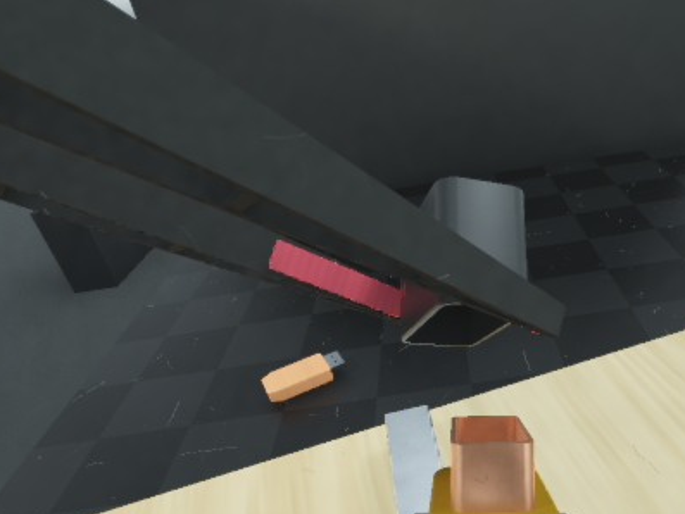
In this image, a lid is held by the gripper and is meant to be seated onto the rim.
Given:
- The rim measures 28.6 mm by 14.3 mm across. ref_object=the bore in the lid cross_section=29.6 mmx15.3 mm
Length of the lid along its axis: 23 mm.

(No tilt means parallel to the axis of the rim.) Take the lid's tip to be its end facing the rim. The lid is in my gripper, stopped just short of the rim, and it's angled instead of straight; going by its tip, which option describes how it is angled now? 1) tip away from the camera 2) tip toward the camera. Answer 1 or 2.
2
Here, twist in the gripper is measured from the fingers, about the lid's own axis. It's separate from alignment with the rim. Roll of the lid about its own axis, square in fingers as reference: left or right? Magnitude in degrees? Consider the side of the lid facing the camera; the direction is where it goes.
left, 15°
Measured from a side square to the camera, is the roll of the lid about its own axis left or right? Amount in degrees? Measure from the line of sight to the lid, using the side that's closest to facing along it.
right, 20°
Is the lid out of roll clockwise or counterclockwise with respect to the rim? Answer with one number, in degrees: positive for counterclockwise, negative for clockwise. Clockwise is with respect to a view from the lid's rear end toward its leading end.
19
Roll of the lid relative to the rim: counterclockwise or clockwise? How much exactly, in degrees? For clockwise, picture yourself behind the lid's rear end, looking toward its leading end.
counterclockwise, 19°
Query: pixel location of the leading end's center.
[459, 328]
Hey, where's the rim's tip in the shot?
[488, 428]
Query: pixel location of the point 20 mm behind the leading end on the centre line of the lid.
[457, 233]
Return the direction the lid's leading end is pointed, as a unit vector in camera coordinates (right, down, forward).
[0.02, 0.97, -0.26]
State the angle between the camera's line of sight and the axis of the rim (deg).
79°
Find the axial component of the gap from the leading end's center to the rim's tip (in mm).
19.3 mm
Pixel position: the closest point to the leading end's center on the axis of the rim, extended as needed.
[486, 327]
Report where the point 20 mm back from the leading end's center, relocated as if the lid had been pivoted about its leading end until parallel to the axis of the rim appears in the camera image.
[457, 225]
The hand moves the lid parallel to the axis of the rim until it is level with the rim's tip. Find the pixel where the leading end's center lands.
[461, 426]
